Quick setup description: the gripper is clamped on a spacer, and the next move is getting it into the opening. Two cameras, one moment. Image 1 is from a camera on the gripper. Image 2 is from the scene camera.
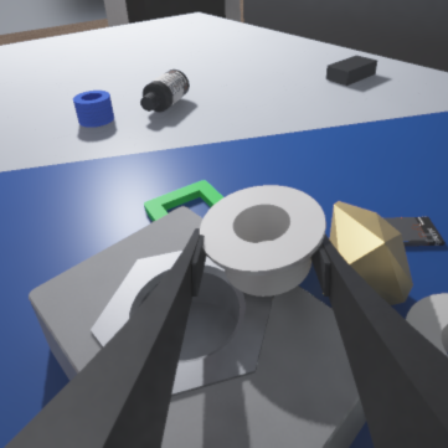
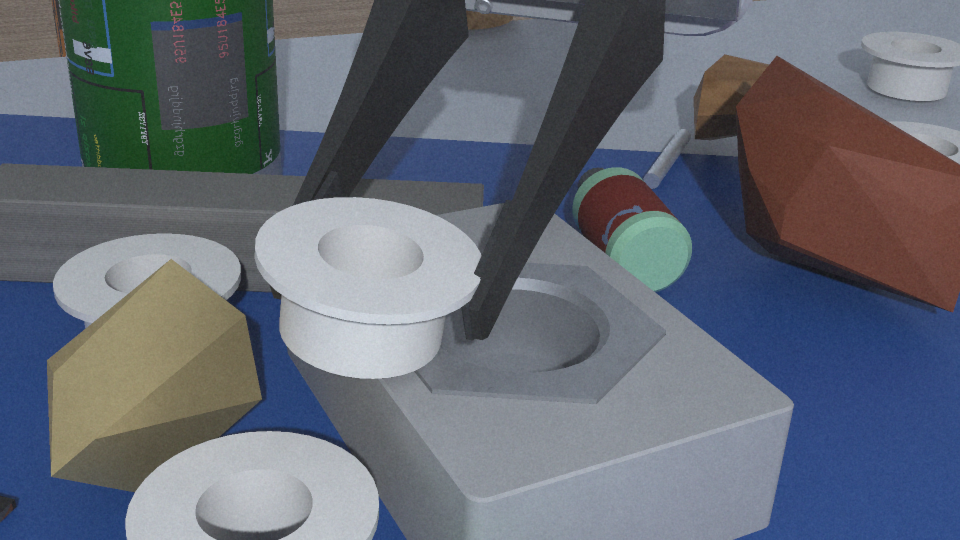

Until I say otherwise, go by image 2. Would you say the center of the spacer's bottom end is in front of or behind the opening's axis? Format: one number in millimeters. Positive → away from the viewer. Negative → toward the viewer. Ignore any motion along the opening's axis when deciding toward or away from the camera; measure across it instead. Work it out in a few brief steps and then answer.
Image 2: bottom at (361, 329), opening at (517, 321)
Image 1: bottom at (267, 260), opening at (188, 307)
Let g be the gap along the axis, d the offset away from image 2's camera, and s the offset to the right in image 2
s ≈ -31.6 mm
In image 2 it looks -3.6 mm out along the axis: 0.86 g + 0.51 d + 0.04 s = -3.6
In image 1 it looks 10.4 mm out along the axis: 0.63 g - 0.77 d - 0.08 s = 10.4
Solving: g = 2.3 mm, d = -8.4 mm
Final answer: -8.4
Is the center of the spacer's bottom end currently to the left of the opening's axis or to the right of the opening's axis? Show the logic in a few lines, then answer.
Bottom at (361, 329), opening at (517, 321)
Gap along the axis ≈ 2.2 mm
Pushed straight in, it lands at (361, 339)
Its miss has a component of 155.9 px to the left
Scale that way ≈ 4.94 px/mm
Offset = 155.9 / 4.94 = 31.6 mm
Final answer: left
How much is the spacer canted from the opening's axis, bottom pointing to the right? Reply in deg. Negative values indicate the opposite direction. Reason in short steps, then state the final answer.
Bottom at (361, 329)
10 mm back along its center line: (366, 287)
If it were straight, that would be at (360, 285)
The difference has a component of 6.3 px to the right
At about 5.18 px/mm, that's 6.3 / 5.18 = 1.2 mm
Its upper end leans asin(1.2 / 10) = 7° that way, so its bottom points to the left
Final answer: -7
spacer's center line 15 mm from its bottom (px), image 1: (262, 229)
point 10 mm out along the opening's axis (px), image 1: (185, 286)
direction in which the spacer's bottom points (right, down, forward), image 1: [0.14, 0.86, 0.50]
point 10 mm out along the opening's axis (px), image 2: (520, 279)
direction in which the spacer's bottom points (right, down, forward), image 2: [-0.16, 0.85, 0.50]
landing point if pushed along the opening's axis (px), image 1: (267, 264)
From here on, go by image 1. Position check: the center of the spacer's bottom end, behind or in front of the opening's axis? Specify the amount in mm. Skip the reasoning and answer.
behind, 16.3 mm
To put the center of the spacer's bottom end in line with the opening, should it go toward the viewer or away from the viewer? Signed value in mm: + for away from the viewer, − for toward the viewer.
-16.3
